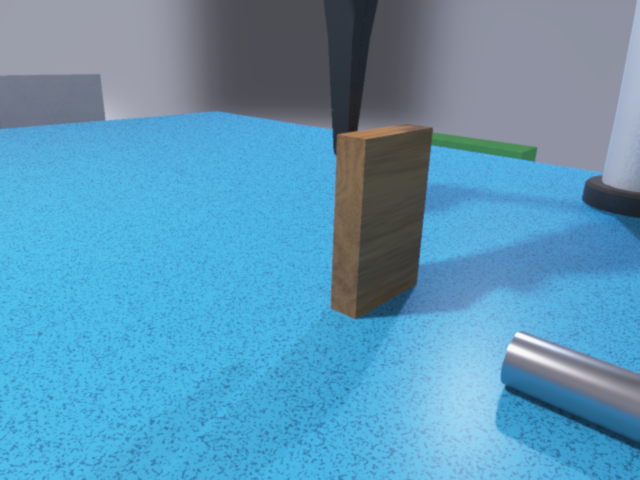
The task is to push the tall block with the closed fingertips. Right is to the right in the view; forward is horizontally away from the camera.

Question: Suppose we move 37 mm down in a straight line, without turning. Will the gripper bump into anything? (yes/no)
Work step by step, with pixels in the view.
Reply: Path of the gripper's tip: (343, 155) to (341, 218)
Height above the table: 77 mm to 40 mm
Nothing is in the way.
Answer: no
